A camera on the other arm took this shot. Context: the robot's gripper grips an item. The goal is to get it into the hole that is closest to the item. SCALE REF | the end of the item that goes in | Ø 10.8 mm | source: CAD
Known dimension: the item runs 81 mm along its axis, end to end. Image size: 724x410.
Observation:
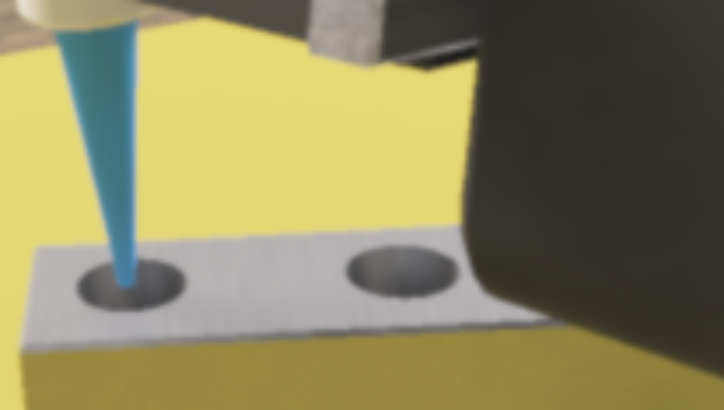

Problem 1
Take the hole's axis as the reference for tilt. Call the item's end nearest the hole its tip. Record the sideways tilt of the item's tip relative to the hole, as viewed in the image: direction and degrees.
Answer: Right, 2.3°
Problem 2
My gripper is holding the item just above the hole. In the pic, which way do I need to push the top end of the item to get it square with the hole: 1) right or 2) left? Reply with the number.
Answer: 1
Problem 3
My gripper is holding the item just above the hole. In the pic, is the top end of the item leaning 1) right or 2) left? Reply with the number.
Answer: 2
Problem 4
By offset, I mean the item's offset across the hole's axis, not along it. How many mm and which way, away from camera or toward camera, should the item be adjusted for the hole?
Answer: 4.0 mm away from the camera.
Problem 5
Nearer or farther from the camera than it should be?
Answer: nearer
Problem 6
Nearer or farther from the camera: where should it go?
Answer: farther
